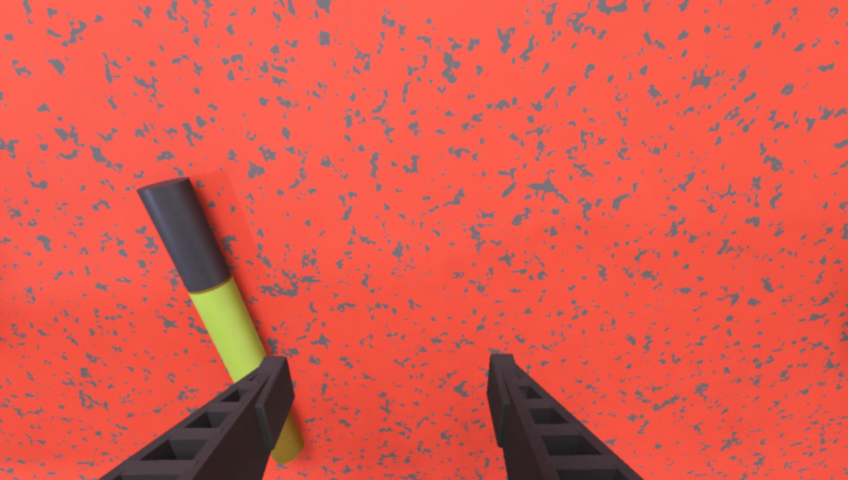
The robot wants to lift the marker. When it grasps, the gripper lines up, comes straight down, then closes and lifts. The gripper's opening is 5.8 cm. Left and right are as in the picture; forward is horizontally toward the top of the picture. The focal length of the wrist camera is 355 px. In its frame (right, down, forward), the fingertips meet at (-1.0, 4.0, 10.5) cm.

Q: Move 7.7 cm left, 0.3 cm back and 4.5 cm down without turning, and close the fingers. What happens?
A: It's held firmly, and lifts cleanly.
